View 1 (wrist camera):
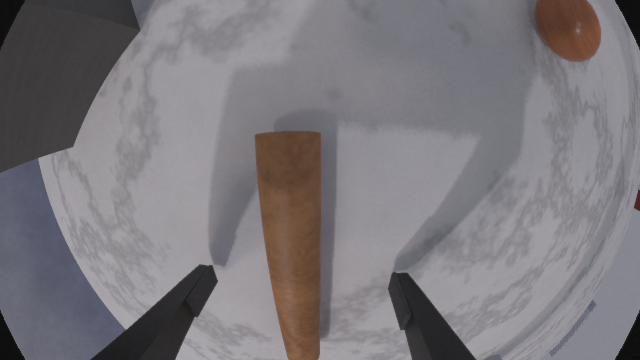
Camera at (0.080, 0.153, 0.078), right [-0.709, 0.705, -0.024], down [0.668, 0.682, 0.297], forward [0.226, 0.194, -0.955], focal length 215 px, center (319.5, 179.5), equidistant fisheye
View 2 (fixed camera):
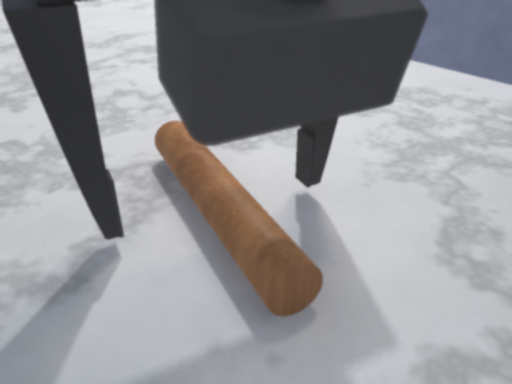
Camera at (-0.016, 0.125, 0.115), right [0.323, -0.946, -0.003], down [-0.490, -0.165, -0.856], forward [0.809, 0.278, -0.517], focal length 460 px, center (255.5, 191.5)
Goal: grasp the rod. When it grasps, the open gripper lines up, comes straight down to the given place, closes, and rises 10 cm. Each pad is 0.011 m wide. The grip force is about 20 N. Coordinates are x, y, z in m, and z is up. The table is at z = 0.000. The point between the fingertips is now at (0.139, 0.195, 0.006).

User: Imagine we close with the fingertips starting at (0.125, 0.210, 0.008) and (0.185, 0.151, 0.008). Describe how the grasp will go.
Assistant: It's held firmly, and lifts cleanly.
